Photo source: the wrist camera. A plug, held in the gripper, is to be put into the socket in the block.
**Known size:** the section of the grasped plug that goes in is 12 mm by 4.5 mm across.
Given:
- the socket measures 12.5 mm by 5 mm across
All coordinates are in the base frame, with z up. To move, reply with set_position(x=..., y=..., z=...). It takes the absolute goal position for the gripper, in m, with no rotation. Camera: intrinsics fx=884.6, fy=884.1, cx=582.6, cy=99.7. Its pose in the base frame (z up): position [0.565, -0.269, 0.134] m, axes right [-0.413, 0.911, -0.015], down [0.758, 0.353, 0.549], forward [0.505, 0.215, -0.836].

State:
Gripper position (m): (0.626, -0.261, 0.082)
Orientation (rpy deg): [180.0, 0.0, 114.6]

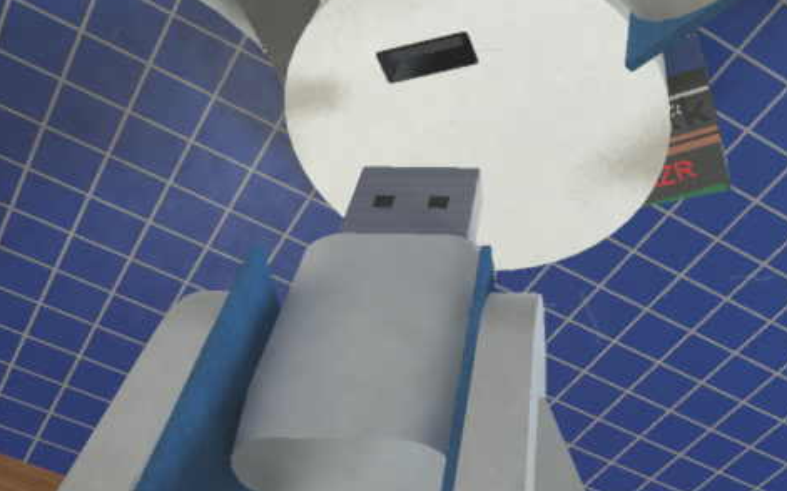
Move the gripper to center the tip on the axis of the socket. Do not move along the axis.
set_position(x=0.628, y=-0.264, z=0.082)
